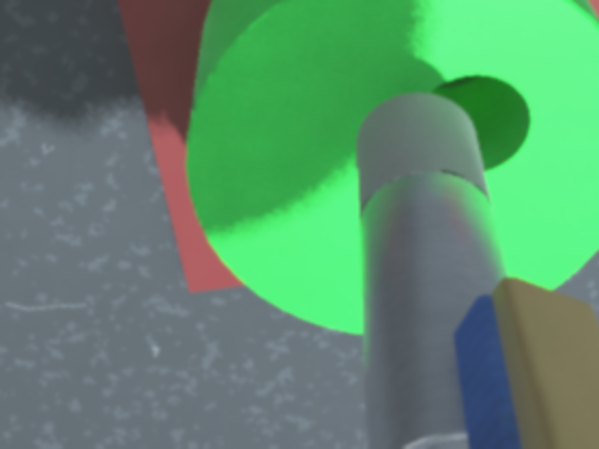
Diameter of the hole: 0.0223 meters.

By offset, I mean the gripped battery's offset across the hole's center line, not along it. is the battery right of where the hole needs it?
no
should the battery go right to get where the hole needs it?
yes
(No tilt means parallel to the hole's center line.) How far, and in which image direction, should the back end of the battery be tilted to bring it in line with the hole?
2° to the right
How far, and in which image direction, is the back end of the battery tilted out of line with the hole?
2° to the left
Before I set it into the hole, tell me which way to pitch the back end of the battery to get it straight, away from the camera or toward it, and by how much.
Away from the camera by 3°
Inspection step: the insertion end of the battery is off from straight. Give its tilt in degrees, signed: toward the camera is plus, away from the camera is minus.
-3°
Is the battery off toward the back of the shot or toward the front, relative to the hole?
Toward the front
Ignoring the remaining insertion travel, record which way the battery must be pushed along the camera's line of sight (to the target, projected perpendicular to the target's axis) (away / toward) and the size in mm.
Away, 7.0 mm
